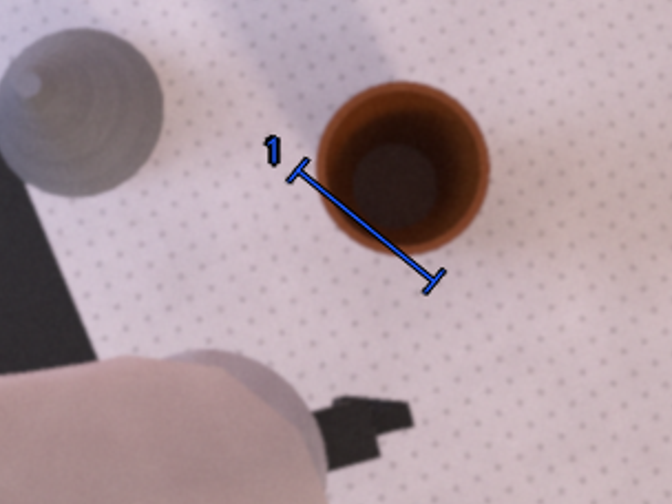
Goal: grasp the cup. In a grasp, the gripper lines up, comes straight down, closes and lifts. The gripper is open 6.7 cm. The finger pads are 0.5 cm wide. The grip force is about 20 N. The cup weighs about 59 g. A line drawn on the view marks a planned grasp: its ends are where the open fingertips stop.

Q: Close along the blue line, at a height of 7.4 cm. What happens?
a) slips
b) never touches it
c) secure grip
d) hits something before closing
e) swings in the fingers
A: a
